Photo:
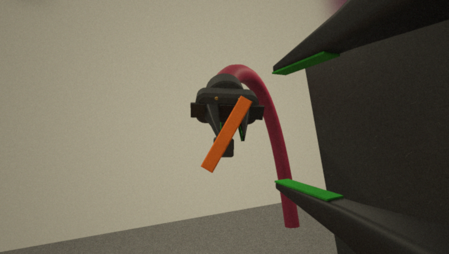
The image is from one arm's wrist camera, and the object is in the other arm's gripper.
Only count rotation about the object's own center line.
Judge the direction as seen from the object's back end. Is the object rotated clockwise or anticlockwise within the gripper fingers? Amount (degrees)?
28° anticlockwise
